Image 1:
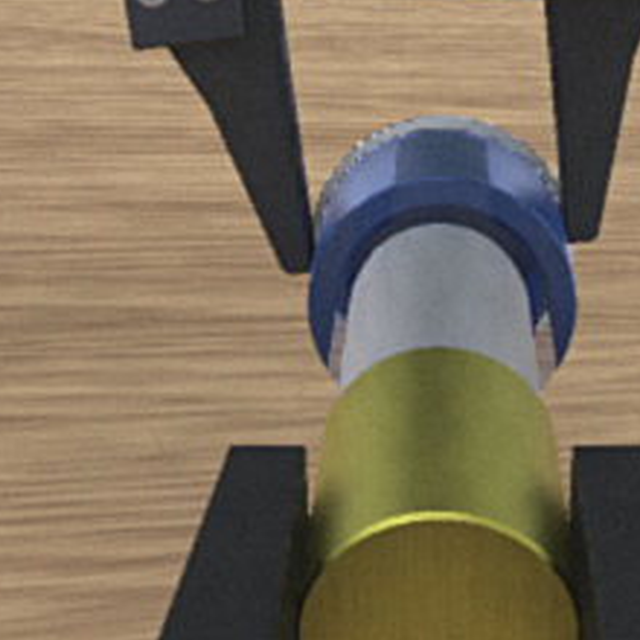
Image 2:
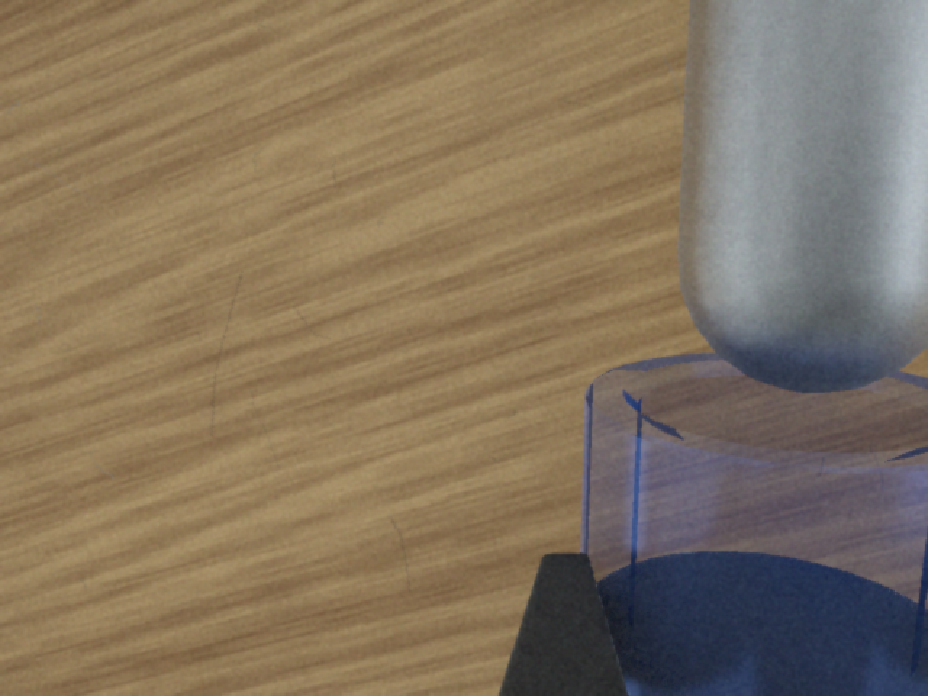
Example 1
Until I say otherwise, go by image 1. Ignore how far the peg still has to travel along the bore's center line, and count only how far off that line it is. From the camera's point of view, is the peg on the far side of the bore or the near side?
The near side
